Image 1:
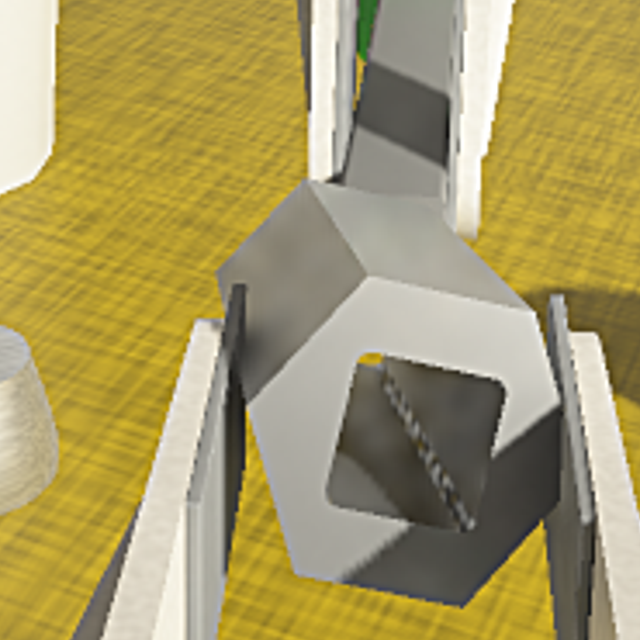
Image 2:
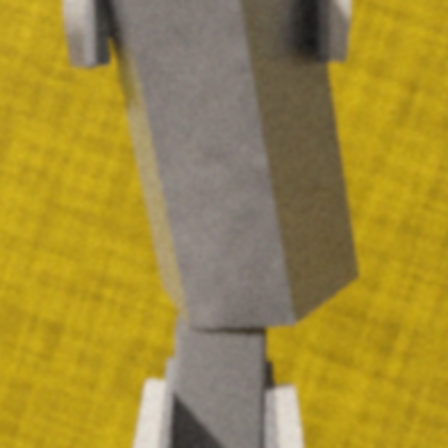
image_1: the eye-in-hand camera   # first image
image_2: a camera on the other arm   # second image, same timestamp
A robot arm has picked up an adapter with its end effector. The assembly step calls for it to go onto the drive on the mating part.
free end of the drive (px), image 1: [389, 245]
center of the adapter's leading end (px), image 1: [339, 299]
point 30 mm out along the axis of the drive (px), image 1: [366, 426]
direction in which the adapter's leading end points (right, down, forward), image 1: [-0.14, 0.01, 0.99]
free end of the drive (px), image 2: [221, 323]
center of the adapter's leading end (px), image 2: [259, 284]
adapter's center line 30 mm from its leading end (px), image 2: [212, 21]
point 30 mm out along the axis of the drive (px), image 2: [227, 41]
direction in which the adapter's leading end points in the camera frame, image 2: [0.17, 0.93, 0.33]
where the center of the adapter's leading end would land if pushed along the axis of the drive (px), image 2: [258, 315]
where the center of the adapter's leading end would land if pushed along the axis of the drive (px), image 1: [342, 280]
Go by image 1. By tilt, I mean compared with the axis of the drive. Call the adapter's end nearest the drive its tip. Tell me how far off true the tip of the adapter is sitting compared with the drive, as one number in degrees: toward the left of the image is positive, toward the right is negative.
9°
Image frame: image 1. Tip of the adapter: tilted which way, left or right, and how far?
9° to the left
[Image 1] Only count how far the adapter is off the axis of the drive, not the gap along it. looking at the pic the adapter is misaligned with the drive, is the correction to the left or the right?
to the right
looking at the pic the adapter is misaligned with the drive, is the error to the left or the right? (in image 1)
to the left
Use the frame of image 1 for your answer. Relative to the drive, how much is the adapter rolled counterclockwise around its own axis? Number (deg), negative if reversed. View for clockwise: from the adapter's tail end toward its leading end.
-13
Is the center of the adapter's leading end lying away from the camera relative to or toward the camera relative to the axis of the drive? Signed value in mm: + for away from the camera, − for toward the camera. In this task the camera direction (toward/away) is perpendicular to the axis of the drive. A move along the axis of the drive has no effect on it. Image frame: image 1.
4.1
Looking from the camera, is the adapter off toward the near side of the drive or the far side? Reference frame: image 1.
Far side
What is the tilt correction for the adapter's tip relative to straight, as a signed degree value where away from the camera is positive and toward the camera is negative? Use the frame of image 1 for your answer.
-16°
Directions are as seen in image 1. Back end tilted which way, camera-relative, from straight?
Toward the camera.
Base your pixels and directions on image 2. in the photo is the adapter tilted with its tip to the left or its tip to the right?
right
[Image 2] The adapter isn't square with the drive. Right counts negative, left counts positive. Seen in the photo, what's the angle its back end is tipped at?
11°
